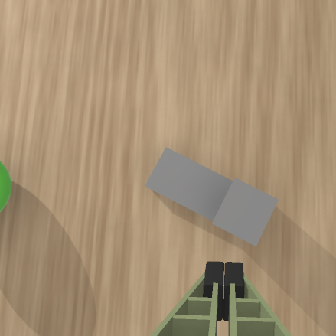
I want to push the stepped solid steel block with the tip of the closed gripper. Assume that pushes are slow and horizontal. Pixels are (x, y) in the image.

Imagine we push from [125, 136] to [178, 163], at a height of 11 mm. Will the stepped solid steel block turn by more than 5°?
No
